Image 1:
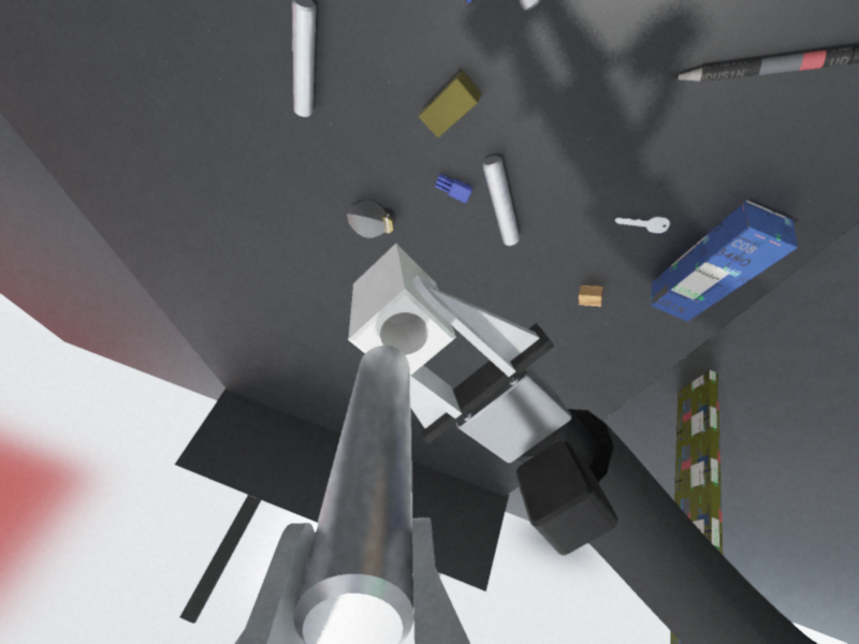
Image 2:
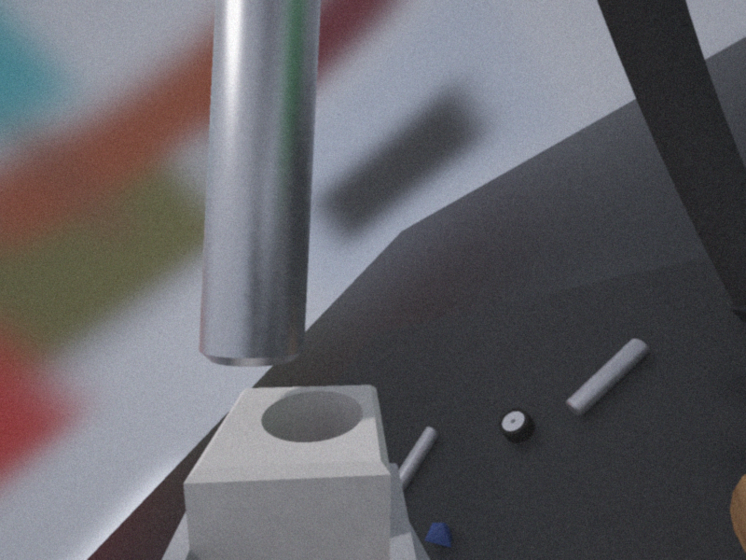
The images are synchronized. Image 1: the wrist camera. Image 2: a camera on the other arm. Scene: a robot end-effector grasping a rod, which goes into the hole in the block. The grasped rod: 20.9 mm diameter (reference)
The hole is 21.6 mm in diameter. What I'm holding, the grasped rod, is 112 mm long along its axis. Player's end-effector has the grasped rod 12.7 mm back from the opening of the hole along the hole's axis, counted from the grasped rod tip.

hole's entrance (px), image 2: x=313, y=413
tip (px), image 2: x=253, y=358
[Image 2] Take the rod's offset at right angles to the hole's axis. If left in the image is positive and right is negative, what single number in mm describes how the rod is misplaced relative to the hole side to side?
+11.9 mm
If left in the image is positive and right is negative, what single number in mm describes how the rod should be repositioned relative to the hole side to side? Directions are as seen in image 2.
-11.9 mm
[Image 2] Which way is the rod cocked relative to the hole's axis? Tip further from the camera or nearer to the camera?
nearer
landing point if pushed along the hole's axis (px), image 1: x=384, y=351
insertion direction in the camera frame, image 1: [-0.13, -0.47, 0.87]
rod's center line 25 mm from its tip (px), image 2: x=258, y=239
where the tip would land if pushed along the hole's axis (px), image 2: x=256, y=414
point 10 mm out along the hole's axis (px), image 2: x=312, y=369
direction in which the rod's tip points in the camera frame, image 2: [-0.05, 1.00, 0.00]
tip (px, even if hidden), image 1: x=385, y=366
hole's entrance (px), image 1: x=404, y=334
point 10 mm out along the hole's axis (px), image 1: x=406, y=345
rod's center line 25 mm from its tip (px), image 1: x=381, y=394
